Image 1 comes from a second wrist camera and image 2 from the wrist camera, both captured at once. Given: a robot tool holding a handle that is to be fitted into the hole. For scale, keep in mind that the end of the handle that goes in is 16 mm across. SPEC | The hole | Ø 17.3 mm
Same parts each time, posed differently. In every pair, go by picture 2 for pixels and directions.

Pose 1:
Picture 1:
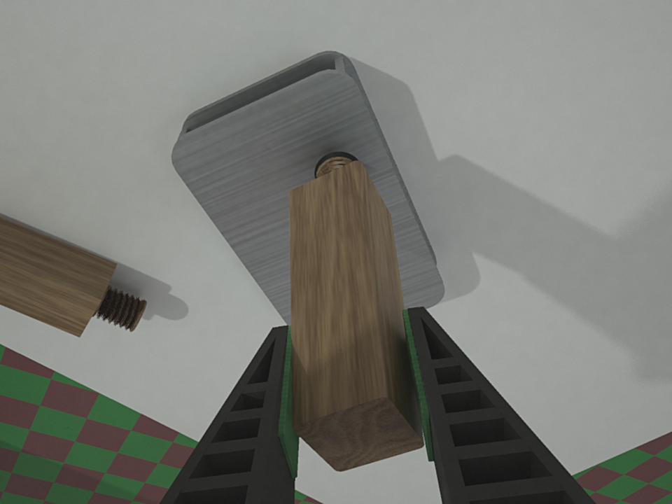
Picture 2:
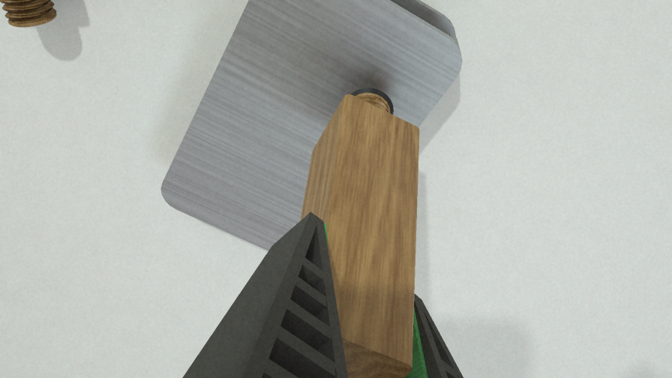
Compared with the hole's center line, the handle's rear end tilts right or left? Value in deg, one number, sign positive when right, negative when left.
-2

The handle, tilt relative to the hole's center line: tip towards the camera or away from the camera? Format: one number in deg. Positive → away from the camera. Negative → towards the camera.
-2

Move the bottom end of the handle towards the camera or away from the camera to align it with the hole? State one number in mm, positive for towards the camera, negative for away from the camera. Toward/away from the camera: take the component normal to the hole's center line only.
0
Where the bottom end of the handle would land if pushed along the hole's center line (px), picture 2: (367, 110)
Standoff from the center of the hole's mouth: 1 mm

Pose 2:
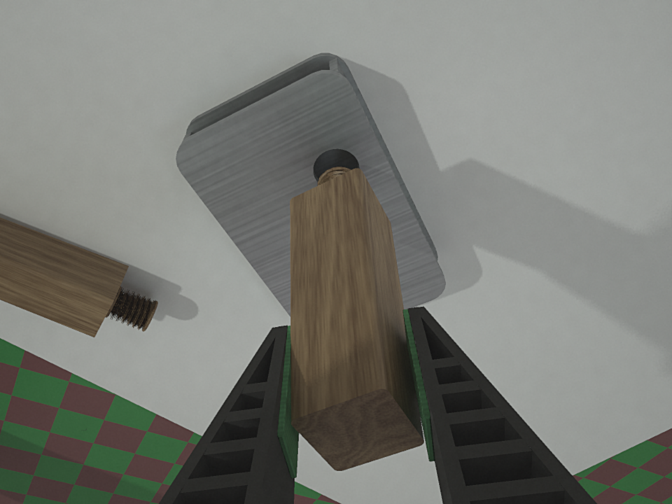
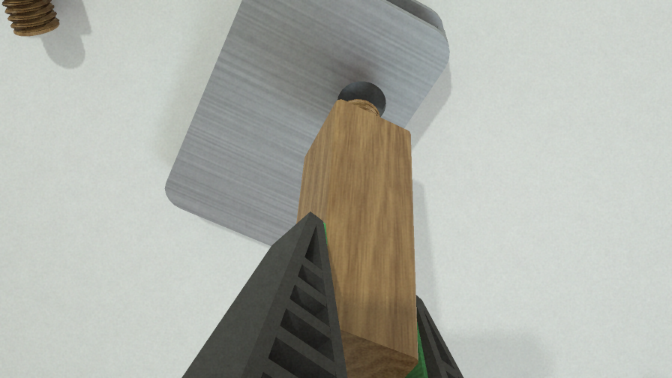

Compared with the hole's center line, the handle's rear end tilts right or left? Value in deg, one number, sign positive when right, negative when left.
0

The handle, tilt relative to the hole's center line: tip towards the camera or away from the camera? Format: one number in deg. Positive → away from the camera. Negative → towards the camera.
0

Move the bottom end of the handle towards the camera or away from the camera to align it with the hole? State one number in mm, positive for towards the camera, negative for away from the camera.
2
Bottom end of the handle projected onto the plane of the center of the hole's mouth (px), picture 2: (358, 107)
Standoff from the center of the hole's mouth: 8 mm

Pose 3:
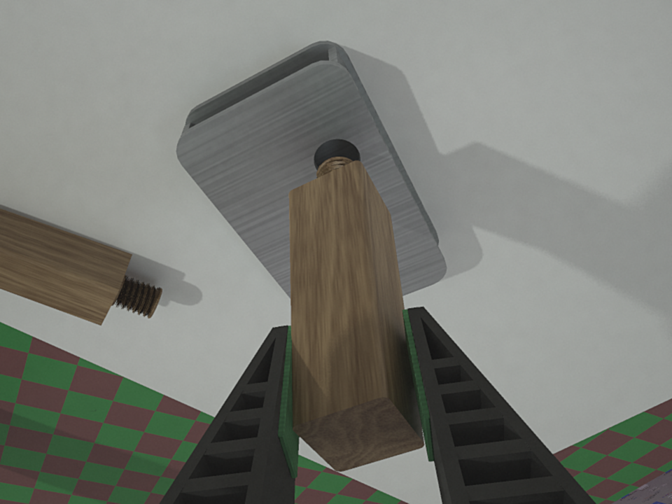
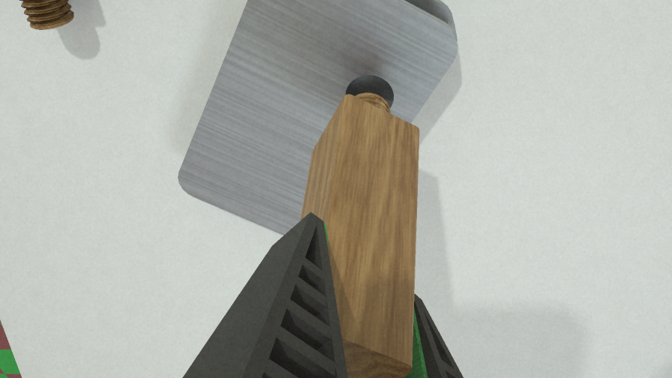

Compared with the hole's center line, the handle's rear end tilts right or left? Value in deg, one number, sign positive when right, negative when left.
0

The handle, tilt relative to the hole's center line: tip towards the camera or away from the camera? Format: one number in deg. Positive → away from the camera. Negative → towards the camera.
0

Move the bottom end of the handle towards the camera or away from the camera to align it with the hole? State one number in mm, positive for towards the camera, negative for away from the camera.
0
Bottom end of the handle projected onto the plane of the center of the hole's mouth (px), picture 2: (369, 97)
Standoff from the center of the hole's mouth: 10 mm

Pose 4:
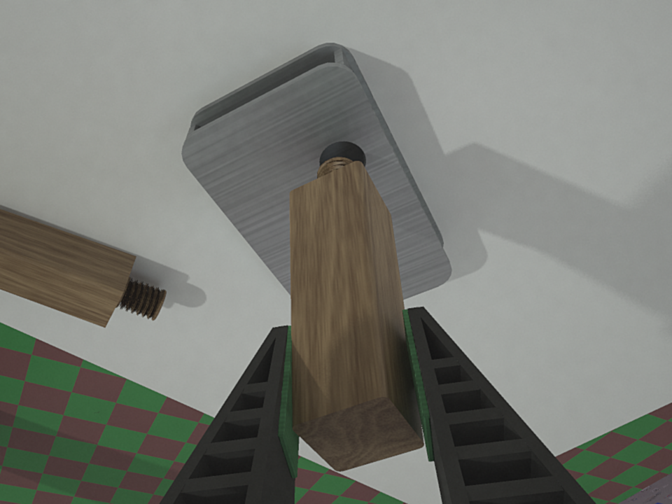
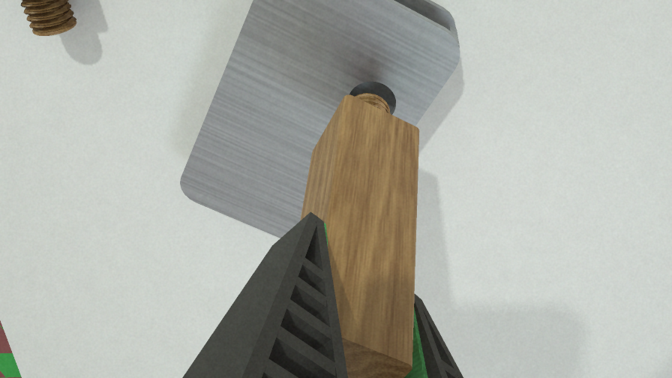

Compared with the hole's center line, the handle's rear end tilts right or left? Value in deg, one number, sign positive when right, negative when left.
0

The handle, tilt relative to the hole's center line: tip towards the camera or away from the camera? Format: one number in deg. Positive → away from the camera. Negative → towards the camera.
0

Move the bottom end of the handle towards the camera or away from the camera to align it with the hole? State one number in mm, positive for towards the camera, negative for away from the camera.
-2
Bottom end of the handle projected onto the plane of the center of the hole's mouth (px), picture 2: (369, 99)
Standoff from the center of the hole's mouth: 9 mm

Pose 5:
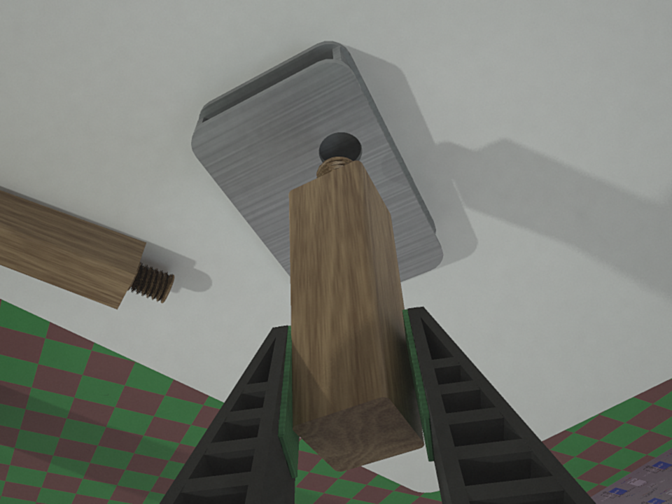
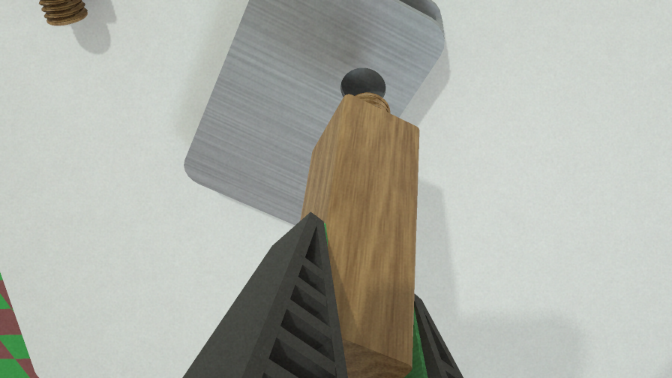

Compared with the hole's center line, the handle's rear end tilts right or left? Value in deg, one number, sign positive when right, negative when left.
0

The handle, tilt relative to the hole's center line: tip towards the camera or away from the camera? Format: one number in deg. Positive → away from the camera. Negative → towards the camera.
0

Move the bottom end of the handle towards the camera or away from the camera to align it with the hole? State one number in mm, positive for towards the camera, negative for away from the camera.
-5
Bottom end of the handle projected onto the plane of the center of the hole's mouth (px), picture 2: (371, 77)
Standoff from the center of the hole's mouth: 25 mm

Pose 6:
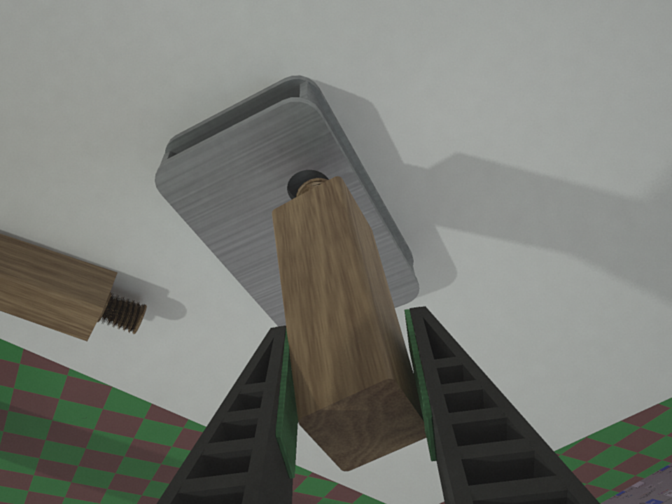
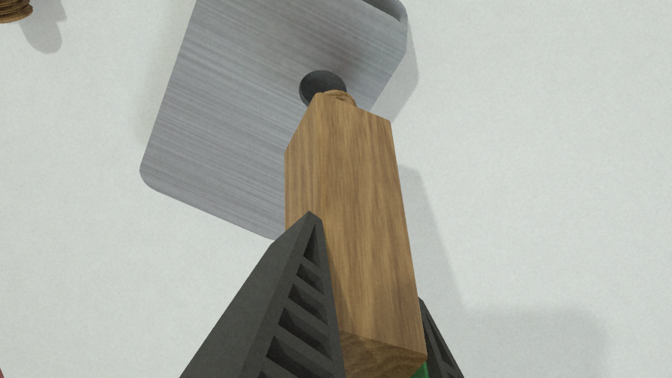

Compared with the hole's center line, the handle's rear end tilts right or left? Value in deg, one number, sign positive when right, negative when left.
9

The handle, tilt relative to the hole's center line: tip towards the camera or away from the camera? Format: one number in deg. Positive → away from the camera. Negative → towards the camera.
2

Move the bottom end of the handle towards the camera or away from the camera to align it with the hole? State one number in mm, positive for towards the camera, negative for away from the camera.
-1
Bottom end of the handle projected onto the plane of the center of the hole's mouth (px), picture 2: (337, 92)
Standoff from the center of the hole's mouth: 12 mm
